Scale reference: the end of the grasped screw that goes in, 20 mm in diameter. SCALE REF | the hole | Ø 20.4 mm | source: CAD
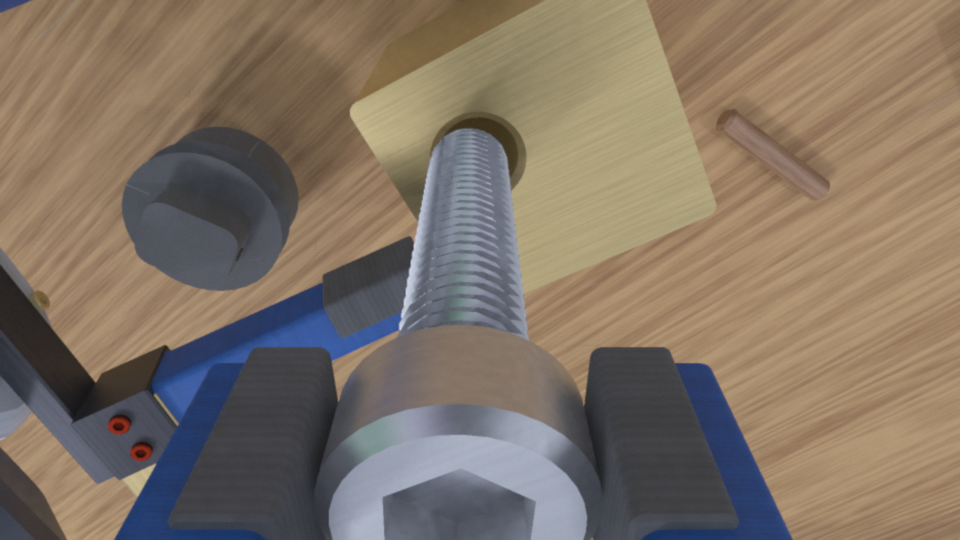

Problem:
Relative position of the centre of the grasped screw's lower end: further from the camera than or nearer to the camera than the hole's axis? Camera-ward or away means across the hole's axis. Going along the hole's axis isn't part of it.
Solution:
further
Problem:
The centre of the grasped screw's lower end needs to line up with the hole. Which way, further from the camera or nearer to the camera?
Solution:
nearer
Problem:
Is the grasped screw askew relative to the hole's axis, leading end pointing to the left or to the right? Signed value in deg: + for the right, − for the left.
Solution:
0
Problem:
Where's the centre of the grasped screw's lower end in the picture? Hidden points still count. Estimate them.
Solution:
(469, 164)
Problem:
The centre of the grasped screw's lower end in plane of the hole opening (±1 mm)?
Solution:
yes
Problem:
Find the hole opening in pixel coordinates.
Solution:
(478, 159)
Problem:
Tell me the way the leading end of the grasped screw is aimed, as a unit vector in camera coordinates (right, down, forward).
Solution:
[0.00, -0.51, 0.86]
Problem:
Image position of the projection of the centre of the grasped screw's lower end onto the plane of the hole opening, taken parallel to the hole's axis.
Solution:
(469, 164)
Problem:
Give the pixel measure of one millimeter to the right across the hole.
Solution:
4.0
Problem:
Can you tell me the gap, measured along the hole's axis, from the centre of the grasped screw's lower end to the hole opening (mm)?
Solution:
0 mm
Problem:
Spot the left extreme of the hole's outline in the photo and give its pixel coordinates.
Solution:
(437, 158)
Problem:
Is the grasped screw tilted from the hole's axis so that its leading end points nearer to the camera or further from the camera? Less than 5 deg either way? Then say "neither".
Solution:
neither
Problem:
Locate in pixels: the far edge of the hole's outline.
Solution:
(477, 196)
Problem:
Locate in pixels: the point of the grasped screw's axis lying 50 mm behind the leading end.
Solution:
(466, 263)
